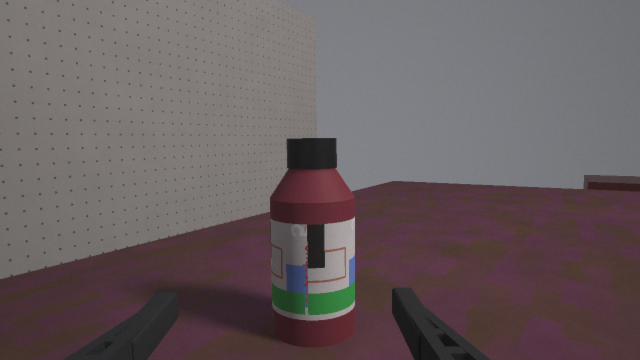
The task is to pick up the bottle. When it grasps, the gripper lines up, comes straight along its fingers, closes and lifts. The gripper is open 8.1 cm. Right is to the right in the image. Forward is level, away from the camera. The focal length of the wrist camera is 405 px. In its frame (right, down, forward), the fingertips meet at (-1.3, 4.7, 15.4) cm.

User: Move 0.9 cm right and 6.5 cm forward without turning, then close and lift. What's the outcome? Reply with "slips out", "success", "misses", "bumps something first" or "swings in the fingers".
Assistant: slips out
